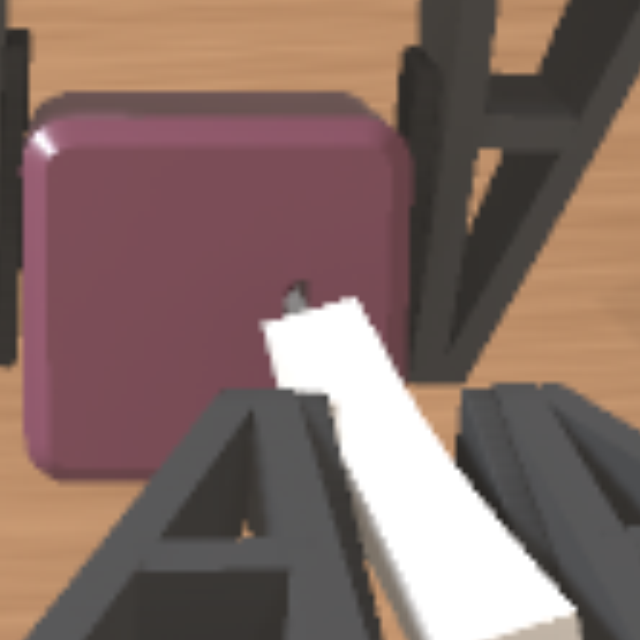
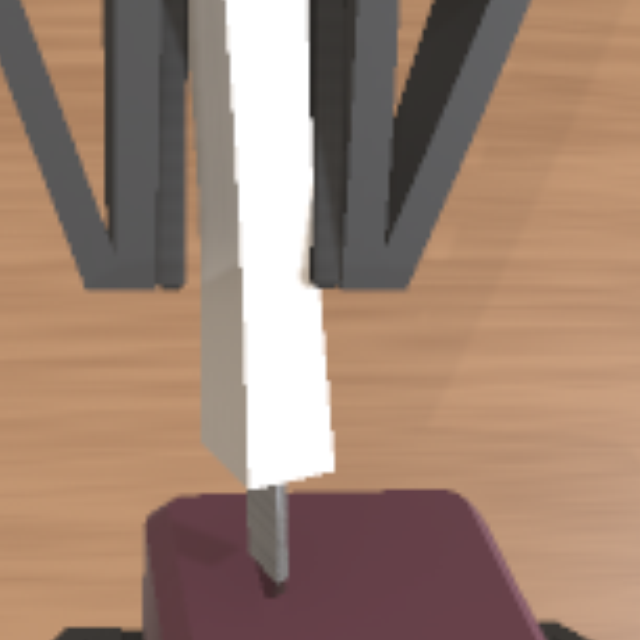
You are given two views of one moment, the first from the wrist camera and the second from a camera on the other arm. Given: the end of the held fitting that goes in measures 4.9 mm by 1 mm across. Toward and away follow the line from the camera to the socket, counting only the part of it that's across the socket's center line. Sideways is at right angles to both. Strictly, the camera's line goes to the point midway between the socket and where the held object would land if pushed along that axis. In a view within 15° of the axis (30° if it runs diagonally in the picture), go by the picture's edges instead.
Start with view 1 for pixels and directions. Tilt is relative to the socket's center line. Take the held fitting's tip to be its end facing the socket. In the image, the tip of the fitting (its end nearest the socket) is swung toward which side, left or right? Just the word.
left
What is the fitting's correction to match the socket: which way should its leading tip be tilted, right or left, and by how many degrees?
Right, 2 degrees
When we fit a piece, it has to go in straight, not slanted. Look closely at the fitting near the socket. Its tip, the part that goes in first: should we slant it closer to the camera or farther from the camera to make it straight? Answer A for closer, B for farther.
B
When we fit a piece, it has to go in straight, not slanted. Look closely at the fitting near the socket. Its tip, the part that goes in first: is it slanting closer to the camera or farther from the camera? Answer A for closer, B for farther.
A
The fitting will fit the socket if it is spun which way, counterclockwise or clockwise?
clockwise
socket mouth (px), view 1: (296, 319)
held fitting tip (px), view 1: (297, 323)
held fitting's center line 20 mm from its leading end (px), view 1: (368, 443)
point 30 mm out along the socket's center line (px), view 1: (362, 462)
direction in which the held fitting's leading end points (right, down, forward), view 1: [-0.09, -0.25, 0.96]
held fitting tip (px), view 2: (269, 566)
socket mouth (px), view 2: (270, 573)
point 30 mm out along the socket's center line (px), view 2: (305, 137)
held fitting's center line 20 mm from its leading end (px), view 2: (258, 279)
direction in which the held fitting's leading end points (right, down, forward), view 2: [0.09, 0.90, 0.43]
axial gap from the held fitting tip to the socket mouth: 0 mm
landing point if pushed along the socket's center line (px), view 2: (269, 572)
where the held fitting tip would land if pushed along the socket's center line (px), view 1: (296, 322)
